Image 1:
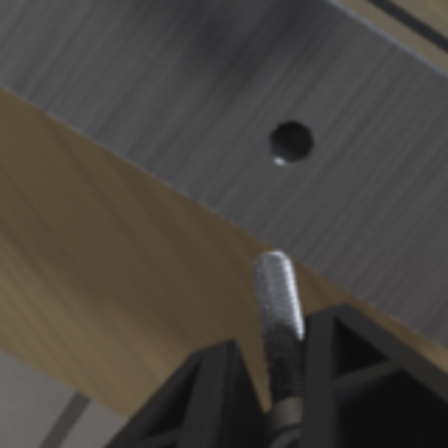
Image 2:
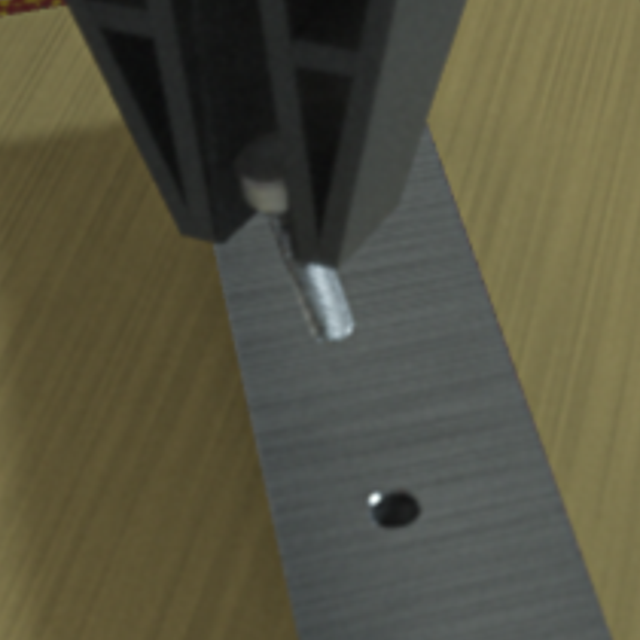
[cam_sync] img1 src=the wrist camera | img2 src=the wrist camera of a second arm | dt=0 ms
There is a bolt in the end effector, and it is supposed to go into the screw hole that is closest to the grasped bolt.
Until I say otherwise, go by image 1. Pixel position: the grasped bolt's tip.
(271, 266)

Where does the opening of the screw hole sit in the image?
(291, 143)

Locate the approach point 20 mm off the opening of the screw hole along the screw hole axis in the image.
(303, 234)

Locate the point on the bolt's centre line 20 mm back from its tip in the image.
(296, 424)

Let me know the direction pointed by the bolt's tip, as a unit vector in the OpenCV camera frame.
[-0.12, -0.51, 0.85]

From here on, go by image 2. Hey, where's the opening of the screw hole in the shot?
(394, 508)

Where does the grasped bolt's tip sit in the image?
(331, 326)

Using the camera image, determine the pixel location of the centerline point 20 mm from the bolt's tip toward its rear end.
(279, 181)

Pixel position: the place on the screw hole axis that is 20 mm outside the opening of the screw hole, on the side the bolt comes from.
(373, 362)

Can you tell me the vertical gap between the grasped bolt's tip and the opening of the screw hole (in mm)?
23.6 mm

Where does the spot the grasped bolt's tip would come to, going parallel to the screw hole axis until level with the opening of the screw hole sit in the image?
(361, 500)

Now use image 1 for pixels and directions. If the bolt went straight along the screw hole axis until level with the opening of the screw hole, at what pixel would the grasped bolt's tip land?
(261, 155)

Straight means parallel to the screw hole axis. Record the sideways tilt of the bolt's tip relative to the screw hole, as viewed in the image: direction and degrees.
Left, 2°

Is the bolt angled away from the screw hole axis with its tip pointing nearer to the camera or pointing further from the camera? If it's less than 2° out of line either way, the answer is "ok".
nearer

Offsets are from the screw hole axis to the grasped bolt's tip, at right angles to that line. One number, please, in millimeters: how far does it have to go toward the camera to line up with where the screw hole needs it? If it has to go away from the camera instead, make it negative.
+1.0 mm

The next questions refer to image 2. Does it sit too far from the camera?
Yes.
